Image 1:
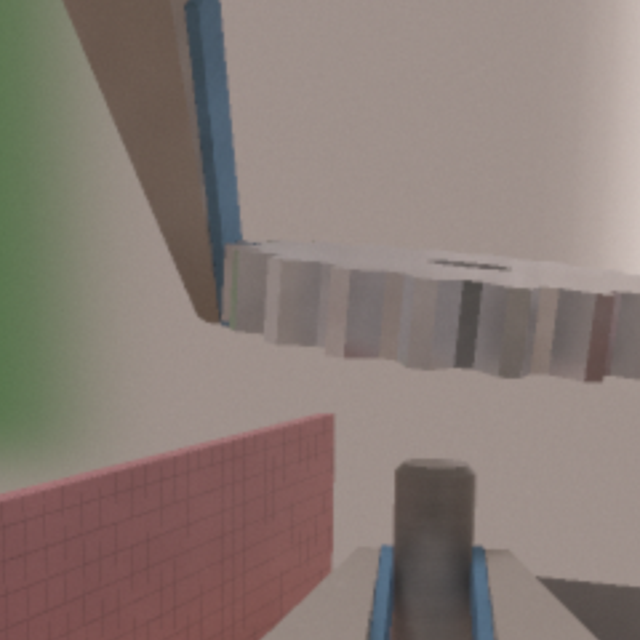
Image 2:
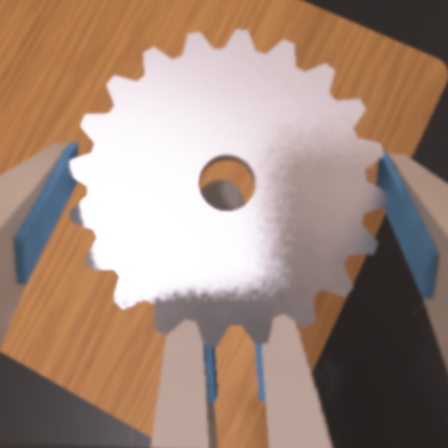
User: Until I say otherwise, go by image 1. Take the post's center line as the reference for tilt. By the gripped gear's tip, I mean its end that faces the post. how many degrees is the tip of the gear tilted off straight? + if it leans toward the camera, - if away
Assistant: -4°

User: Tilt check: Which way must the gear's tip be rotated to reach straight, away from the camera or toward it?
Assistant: The tip must be rotated 4° toward the camera.

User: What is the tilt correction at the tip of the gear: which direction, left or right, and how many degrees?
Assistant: Right, 4°

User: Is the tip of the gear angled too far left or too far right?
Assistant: Too far left

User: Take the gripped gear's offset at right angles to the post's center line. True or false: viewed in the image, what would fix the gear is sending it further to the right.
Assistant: False

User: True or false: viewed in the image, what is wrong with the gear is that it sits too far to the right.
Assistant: True

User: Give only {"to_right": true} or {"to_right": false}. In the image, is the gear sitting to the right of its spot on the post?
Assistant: {"to_right": true}
